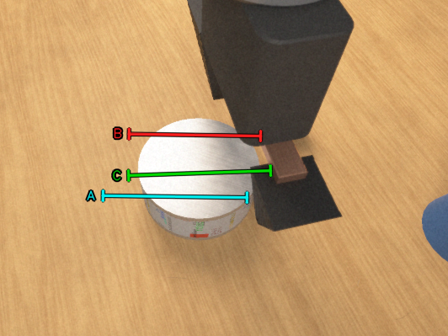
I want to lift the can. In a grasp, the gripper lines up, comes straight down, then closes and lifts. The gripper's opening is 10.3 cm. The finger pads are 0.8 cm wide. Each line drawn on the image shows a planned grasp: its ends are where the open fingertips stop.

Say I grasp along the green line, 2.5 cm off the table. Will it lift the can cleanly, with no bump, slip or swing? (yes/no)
yes
